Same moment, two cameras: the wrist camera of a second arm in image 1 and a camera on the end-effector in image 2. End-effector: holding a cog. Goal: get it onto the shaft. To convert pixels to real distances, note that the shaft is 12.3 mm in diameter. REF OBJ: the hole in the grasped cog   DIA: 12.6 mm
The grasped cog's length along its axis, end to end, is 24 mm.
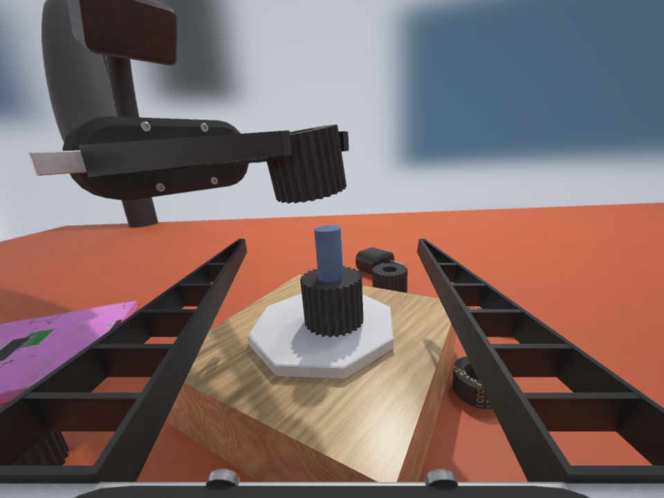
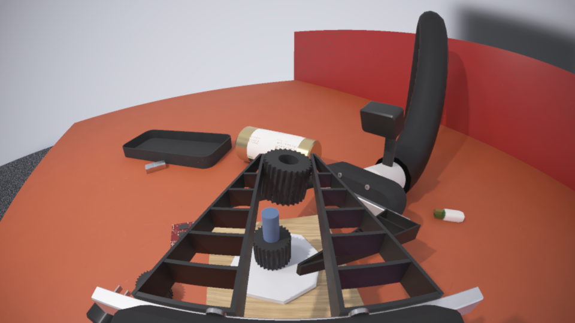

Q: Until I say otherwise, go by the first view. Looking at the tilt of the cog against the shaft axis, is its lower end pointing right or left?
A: Right
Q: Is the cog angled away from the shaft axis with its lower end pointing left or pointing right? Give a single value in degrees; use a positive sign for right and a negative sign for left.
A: 6
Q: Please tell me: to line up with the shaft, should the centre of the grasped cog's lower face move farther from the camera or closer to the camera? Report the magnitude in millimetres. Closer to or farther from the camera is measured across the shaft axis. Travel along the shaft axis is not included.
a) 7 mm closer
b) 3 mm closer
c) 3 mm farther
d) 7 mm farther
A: d
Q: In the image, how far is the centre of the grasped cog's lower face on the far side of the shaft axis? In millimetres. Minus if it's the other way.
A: -7
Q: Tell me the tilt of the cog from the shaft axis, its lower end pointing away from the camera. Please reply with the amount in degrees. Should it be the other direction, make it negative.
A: 7
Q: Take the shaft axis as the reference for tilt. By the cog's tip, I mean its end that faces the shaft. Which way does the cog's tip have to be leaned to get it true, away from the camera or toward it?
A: Toward
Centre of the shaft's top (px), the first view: [327, 228]
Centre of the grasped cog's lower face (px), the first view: [311, 192]
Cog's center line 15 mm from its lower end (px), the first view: [304, 155]
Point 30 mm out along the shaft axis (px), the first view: [322, 160]
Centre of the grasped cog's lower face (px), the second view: [282, 191]
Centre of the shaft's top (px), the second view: [270, 212]
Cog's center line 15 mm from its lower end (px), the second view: [286, 172]
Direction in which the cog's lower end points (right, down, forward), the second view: [-0.16, 0.87, 0.47]
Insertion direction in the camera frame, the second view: [0.00, 0.88, 0.47]
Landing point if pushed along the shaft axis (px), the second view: [283, 212]
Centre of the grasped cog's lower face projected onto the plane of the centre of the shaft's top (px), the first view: [315, 233]
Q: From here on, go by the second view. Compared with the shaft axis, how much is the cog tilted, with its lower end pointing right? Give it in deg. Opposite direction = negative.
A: -9
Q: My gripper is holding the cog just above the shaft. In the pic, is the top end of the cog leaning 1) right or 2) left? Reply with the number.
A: 1
